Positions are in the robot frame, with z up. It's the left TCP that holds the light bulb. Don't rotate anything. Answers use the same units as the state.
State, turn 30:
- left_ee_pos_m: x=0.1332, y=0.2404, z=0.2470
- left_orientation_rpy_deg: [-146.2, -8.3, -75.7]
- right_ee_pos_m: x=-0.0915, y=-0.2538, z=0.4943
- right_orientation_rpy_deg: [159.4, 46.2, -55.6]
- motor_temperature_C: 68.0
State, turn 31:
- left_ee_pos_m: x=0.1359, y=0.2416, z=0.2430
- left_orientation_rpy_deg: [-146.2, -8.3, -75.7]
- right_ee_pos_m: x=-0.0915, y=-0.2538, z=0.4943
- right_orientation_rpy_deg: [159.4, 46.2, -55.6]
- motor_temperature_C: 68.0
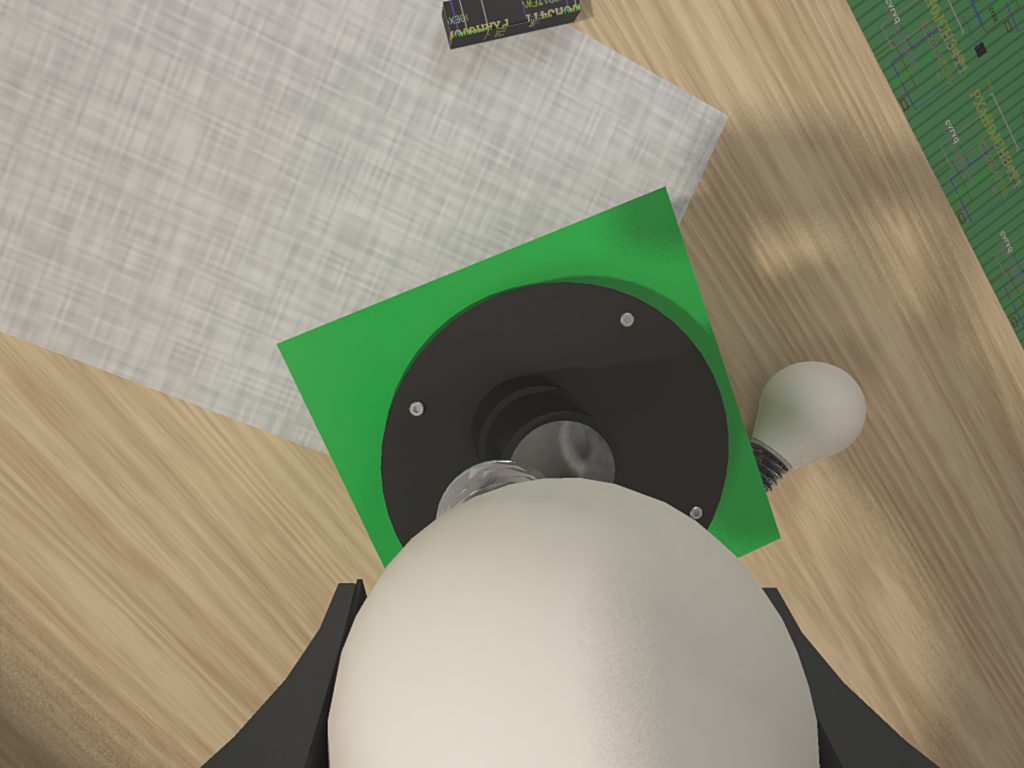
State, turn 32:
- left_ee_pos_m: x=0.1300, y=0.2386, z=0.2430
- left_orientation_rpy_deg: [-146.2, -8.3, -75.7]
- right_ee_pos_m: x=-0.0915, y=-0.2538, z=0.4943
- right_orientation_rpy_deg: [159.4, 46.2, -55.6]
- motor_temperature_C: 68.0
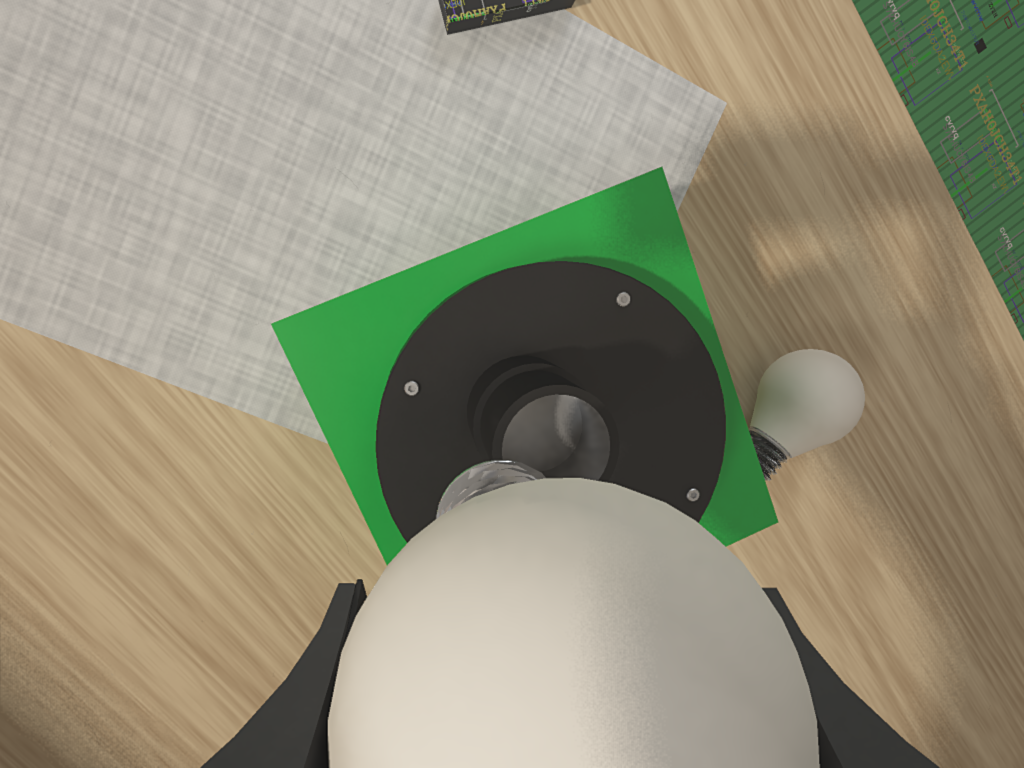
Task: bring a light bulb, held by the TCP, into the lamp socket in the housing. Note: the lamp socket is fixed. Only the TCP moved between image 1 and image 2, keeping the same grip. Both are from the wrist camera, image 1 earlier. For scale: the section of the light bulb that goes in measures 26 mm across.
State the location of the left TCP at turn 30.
x=0.1332, y=0.2404, z=0.2470

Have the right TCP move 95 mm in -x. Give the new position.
x=-0.1865, y=-0.2538, z=0.4943

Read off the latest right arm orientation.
[159.4, 46.2, -55.6]
